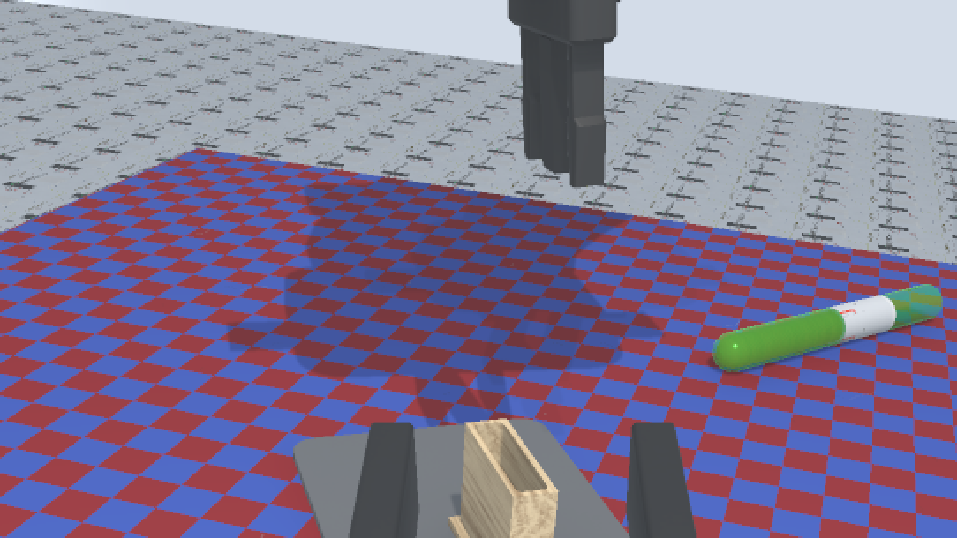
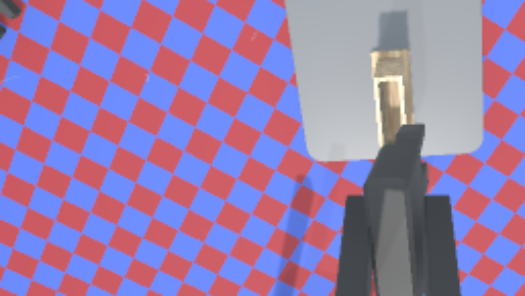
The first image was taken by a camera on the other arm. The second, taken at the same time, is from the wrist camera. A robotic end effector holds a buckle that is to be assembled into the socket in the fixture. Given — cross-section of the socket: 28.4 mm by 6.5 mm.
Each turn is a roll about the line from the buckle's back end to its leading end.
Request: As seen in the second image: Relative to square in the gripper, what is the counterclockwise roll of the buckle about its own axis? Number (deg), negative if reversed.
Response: +5
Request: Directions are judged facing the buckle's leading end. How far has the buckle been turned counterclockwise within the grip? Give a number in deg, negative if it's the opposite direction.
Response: -5
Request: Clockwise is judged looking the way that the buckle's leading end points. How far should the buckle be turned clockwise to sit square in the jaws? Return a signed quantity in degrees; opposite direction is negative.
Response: +5
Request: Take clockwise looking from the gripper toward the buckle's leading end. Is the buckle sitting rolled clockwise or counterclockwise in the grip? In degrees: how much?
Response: Counterclockwise, 5°
